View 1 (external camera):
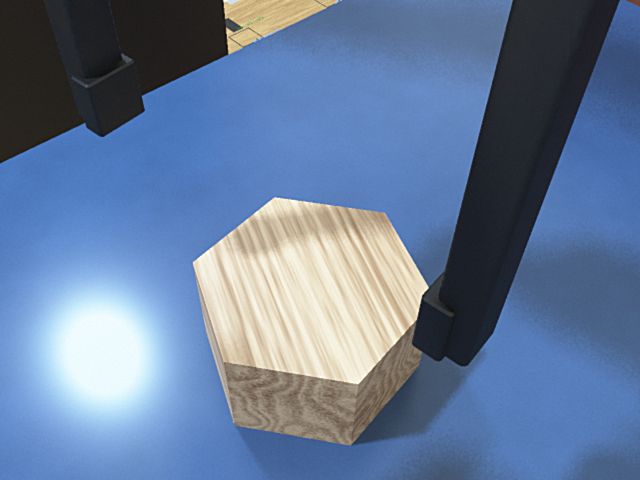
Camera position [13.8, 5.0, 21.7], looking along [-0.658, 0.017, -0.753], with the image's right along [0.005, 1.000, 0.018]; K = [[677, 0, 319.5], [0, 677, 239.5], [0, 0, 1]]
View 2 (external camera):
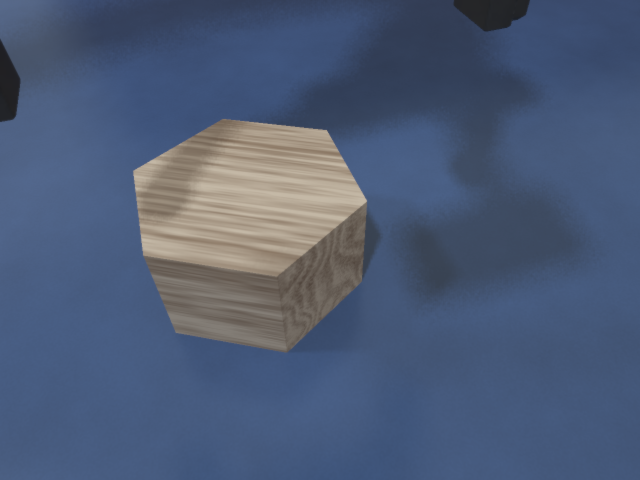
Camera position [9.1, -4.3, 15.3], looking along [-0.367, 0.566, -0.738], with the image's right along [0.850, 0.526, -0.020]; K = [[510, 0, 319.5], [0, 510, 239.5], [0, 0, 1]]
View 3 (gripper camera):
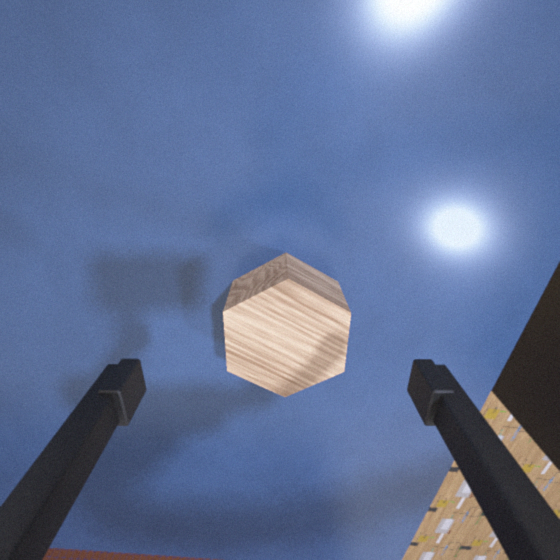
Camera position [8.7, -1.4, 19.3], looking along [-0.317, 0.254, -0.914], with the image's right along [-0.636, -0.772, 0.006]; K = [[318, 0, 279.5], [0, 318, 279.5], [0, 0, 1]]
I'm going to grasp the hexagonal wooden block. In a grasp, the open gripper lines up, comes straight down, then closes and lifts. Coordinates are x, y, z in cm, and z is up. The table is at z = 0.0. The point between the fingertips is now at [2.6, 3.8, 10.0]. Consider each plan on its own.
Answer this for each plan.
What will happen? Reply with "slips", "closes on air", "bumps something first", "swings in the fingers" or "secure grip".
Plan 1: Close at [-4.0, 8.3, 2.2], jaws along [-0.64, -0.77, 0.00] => closes on air
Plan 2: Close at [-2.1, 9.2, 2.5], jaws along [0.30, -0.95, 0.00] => bumps something first
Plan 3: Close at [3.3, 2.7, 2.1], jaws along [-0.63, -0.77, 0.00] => slips
